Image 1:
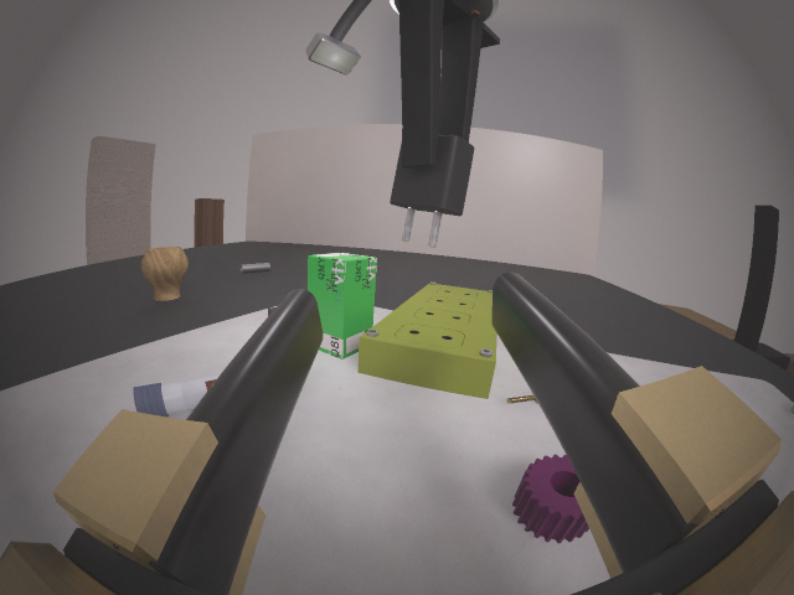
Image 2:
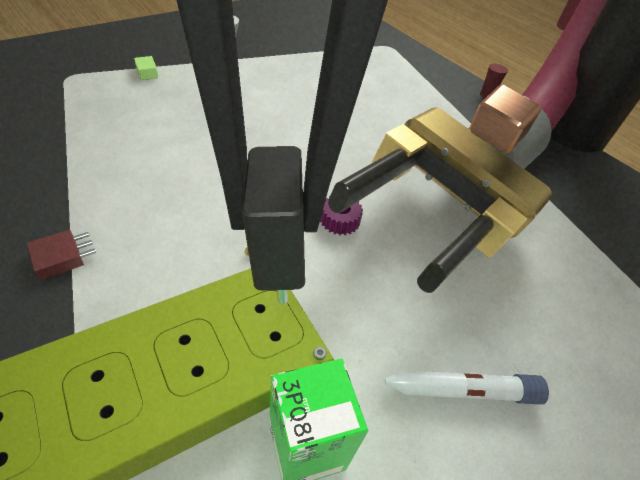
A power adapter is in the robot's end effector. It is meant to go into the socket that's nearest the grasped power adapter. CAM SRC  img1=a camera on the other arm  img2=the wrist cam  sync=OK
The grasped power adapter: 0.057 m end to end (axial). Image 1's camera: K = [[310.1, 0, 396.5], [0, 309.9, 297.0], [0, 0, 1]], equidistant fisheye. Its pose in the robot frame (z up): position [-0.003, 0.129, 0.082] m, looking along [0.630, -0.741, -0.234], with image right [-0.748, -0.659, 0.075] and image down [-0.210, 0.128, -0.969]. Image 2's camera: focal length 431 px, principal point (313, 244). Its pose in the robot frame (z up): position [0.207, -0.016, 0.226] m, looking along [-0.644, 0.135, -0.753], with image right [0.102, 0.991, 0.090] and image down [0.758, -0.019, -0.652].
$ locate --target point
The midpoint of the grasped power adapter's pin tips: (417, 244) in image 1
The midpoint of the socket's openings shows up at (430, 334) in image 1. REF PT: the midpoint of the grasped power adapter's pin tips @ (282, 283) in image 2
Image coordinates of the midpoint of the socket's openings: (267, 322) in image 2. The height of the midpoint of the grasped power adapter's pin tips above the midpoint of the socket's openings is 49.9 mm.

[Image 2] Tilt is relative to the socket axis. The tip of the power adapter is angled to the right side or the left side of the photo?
It is angled to the right side.
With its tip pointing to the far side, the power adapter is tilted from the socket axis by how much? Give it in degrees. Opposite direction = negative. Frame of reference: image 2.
-4
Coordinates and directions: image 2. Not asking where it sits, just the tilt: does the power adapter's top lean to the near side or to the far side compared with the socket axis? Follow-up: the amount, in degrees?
4° to the far side
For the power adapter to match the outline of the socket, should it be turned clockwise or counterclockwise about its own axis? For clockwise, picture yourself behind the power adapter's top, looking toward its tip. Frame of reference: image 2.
Counterclockwise
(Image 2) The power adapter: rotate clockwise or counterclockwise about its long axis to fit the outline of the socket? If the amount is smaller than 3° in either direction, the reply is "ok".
Counterclockwise
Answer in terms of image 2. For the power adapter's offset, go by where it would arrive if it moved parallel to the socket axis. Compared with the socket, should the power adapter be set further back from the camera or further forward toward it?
Further back
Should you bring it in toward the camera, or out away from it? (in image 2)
Out away from it
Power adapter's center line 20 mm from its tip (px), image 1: (425, 207)
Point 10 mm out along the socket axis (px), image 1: (432, 318)
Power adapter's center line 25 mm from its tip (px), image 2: (279, 243)
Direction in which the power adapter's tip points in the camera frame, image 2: [0.00, 0.70, 0.71]
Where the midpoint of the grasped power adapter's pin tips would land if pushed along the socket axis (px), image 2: (279, 338)
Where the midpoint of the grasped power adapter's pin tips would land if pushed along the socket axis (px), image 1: (410, 332)
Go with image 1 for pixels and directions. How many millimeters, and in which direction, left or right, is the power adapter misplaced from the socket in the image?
11.7 mm, left
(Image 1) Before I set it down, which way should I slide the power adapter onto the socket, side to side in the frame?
Right
